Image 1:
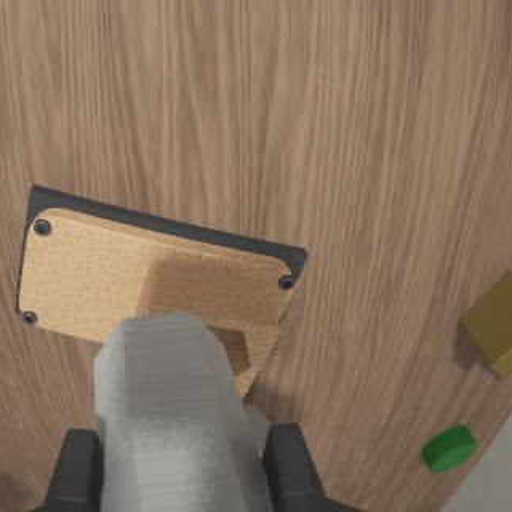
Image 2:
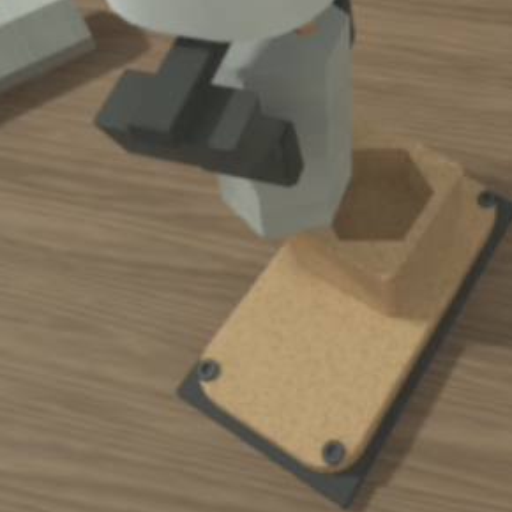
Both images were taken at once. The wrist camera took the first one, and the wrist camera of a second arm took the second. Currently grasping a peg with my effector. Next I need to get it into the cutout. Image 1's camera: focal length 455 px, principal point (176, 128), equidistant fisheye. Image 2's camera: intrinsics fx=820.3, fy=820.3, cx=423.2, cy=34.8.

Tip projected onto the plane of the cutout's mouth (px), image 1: (160, 316)
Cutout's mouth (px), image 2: (373, 192)
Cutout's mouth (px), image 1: (200, 359)
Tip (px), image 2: (287, 185)
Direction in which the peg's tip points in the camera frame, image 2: [-0.05, 0.75, 0.66]
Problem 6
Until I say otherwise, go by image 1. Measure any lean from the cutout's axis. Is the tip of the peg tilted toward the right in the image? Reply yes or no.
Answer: no
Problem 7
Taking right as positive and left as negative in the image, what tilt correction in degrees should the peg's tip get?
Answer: 8°
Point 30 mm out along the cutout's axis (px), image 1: (205, 428)
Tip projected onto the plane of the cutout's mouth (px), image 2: (296, 215)
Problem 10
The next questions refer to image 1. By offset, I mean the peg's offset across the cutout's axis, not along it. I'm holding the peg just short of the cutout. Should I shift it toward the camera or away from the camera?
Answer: I should shift it away from the camera.
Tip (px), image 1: (159, 354)
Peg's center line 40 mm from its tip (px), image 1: (181, 473)
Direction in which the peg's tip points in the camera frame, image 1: [-0.15, -0.35, 0.93]
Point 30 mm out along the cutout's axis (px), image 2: (366, 138)
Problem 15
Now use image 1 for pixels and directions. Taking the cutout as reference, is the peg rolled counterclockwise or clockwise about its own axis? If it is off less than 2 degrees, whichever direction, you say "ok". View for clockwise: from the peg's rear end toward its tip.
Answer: Counterclockwise
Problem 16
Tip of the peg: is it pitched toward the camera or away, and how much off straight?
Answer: Toward, 3°
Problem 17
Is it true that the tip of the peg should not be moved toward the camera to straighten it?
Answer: Yes
